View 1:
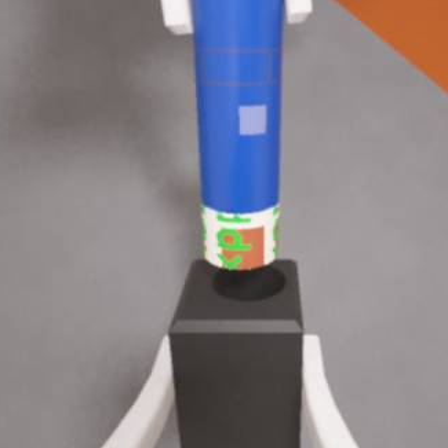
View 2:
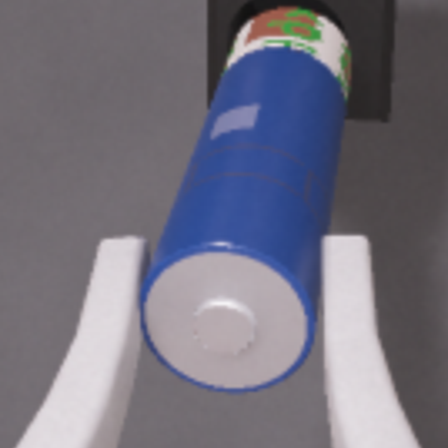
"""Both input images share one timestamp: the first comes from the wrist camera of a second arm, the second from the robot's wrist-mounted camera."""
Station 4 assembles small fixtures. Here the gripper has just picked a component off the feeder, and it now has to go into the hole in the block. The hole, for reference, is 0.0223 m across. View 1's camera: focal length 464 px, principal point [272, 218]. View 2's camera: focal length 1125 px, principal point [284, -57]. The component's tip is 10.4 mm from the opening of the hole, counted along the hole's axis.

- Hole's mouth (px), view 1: [248, 280]
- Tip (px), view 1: [241, 251]
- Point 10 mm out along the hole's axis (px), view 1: [247, 250]
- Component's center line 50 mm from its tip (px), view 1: [238, 67]
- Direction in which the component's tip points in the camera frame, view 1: [-0.01, 0.92, 0.39]
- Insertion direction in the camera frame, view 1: [0.00, 0.92, 0.39]
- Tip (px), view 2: [291, 62]
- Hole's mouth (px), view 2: [287, 45]
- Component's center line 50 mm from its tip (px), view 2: [250, 224]
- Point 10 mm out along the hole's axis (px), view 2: [281, 69]
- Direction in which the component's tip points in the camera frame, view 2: [0.12, -0.33, 0.94]
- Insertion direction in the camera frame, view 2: [0.10, -0.33, 0.94]
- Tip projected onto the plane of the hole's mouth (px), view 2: [297, 37]
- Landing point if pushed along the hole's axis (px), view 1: [242, 283]

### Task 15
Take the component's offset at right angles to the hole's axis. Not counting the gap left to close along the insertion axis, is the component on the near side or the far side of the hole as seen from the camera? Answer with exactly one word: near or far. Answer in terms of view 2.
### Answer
near

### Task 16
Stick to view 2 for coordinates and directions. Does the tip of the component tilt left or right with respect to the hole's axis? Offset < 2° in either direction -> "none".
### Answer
none

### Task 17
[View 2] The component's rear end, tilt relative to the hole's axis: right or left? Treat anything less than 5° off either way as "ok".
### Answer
ok

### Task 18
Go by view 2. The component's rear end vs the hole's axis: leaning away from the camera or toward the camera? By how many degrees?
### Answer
0°

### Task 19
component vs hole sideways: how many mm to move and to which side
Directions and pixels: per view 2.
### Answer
1.5 mm, left

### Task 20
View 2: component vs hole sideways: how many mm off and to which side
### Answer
1.5 mm, right

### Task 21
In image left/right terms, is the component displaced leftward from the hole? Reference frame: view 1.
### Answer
Yes

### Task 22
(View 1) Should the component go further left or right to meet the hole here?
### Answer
right
